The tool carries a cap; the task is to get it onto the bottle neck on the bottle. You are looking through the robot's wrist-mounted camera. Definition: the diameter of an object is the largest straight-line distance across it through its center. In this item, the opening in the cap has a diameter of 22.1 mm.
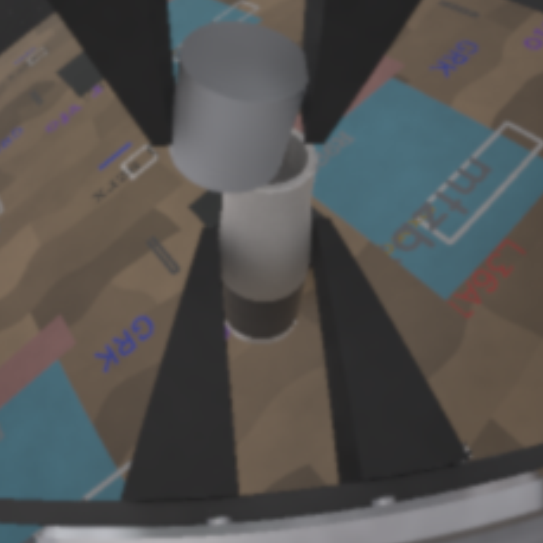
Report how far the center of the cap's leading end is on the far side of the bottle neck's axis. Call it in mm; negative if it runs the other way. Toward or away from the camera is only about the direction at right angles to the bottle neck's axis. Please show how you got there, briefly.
Leading end at [225, 149], bottle neck at [269, 154]
Gap along the axis ≈ 2.3 mm
Pushed straight on, it lands at [226, 156]
Its miss has a component of 2.7 px to the near side
Scale that way ≈ 3.23 px/mm
Offset = 2.7 / 3.23 = 0.8 mm
Answer: -0.8
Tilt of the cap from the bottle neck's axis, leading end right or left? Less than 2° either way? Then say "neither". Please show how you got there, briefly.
Leading end at [225, 149]
20 mm back along its center line: [240, 81]
If it were straight, that would be at [223, 80]
The difference has a component of 17.5 px right
At about 5.08 px/mm, that's 17.5 / 5.08 = 3.4 mm
Its back end leans asin(3.4 / 20) = 10° that way, so its leading end points left
Answer: Left
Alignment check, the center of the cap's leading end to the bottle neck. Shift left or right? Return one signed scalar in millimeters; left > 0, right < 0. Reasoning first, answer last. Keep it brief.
Leading end at [225, 149], bottle neck at [269, 154]
Gap along the axis ≈ 2.3 mm
Pushed straight on, it lands at [226, 156]
Its miss has a component of 43.3 px left
Scale that way ≈ 4.42 px/mm
Offset = 43.3 / 4.42 = 9.8 mm
Answer: -9.8
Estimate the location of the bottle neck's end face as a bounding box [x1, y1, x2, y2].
[223, 122, 314, 189]
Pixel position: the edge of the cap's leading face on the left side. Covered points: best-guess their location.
[169, 143]
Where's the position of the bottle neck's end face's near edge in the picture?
[270, 189]
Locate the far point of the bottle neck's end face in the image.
[268, 122]
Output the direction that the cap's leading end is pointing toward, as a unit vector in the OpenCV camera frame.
[-0.15, 0.58, 0.80]
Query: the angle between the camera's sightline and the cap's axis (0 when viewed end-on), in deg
44
